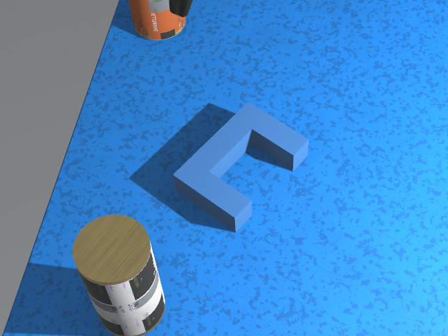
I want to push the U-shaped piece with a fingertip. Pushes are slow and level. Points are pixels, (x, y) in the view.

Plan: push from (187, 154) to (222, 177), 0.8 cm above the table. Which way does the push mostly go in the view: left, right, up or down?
right

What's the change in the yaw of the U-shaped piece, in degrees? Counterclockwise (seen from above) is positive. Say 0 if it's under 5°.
20
